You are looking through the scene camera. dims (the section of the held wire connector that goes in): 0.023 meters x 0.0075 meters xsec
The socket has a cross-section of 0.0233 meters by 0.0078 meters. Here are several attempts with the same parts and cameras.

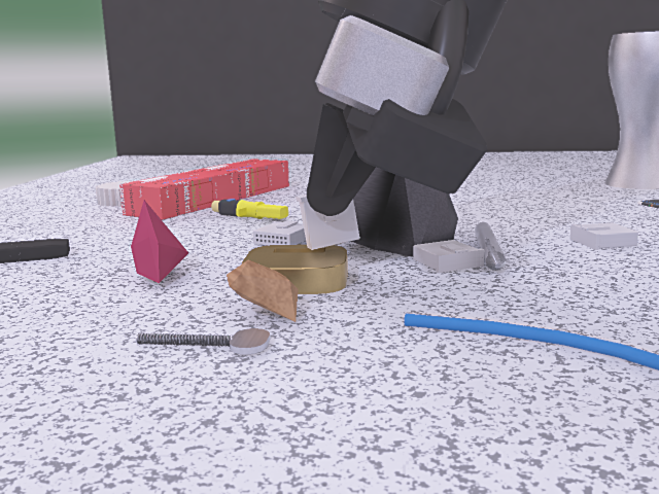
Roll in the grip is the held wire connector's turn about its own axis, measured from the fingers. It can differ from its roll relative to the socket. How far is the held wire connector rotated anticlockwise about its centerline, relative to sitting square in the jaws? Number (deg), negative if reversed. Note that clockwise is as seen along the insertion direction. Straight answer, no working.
+21.7
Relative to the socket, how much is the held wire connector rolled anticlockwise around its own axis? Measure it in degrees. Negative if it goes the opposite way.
+21.5
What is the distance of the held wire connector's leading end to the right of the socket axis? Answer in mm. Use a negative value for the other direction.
+15.4
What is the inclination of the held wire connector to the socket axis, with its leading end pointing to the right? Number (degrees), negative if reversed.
+8.6
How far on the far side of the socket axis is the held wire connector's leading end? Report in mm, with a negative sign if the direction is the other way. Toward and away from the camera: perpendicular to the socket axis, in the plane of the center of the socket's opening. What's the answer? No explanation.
-0.4
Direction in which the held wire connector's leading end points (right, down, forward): [0.17, 0.96, 0.20]

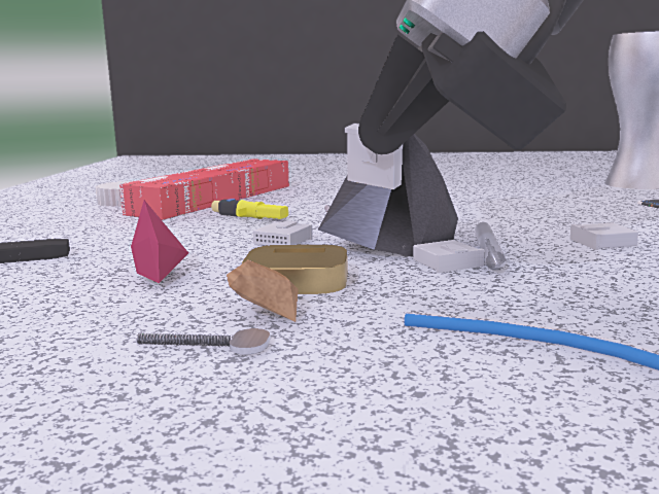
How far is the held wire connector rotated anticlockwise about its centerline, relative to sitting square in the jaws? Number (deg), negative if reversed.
-29.2
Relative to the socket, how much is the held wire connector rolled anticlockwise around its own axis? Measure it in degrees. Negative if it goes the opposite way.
-29.3
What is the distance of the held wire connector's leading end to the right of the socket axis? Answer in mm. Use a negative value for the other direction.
+33.5
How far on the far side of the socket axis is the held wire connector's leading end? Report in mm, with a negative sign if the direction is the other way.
-2.0
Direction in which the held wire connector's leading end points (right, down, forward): [0.02, 0.90, 0.43]

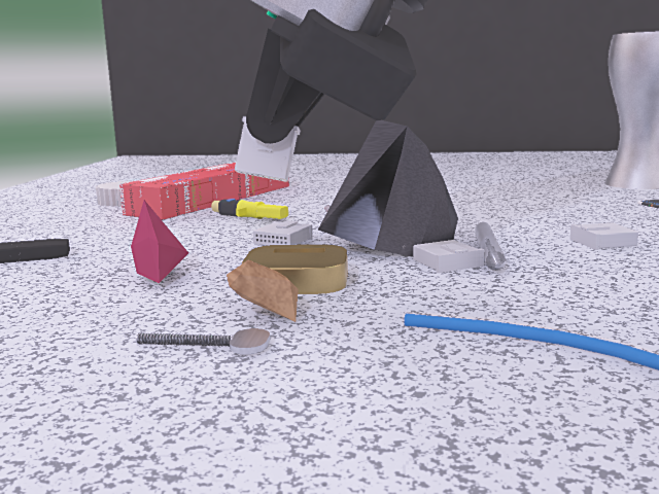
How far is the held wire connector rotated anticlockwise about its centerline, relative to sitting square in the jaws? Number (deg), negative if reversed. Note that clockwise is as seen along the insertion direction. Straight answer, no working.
-1.3
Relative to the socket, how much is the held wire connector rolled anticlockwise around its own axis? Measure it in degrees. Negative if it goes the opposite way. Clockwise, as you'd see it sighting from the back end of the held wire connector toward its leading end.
-3.8
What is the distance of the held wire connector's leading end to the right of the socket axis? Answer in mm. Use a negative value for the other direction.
-15.6
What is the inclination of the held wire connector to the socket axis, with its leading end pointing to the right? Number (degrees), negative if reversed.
-13.9
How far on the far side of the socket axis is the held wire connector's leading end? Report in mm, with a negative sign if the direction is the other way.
+2.9
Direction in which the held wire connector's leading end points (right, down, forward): [-0.20, 0.98, -0.02]

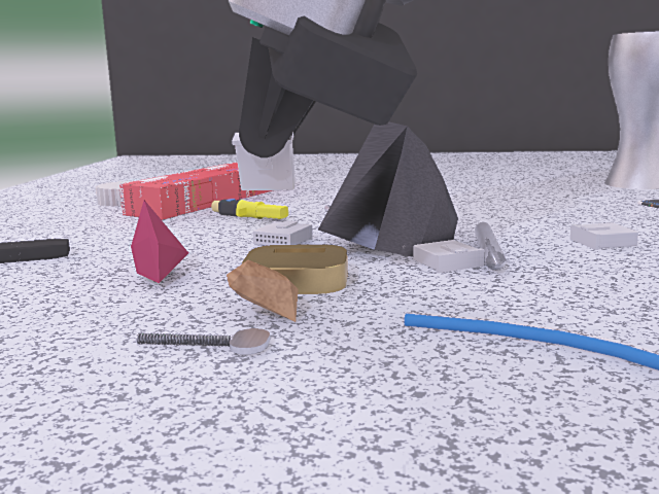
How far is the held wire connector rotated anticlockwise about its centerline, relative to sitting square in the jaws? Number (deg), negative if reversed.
0.0
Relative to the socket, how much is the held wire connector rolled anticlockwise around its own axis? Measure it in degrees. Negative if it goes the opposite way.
-1.5
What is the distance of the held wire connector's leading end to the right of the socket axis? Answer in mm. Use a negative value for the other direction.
-12.4
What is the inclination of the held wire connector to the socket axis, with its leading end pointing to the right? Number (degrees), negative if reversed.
+3.2
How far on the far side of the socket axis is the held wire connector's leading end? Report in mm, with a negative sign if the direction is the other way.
-1.9
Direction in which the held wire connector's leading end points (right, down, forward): [0.05, 0.83, 0.56]

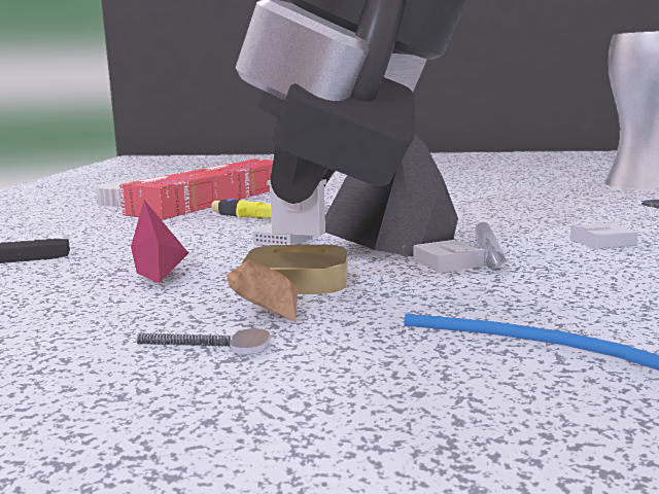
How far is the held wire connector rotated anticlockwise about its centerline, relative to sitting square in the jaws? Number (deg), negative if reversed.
0.0
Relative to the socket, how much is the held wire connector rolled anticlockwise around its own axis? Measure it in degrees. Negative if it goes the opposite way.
-17.2
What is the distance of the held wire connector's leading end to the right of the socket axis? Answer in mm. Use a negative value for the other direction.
-0.1
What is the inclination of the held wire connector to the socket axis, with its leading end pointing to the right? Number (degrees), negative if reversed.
+0.3
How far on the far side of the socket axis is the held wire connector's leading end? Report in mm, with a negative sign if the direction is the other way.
-2.3
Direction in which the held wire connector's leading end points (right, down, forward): [0.03, 0.97, 0.22]

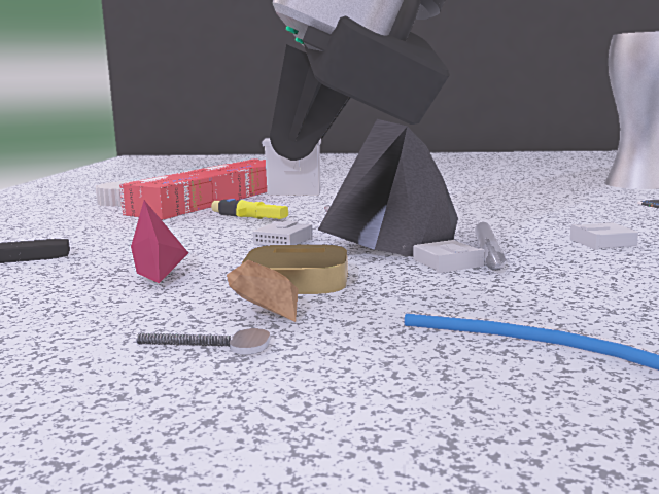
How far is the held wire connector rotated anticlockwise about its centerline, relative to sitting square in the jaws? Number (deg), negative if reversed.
-2.2
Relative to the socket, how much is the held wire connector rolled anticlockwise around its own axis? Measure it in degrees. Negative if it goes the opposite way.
-2.2
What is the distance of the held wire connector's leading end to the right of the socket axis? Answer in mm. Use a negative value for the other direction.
-1.3
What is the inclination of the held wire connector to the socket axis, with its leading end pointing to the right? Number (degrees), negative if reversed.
+0.6
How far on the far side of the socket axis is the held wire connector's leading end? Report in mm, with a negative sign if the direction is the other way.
+1.5
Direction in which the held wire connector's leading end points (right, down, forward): [0.03, 0.94, 0.33]
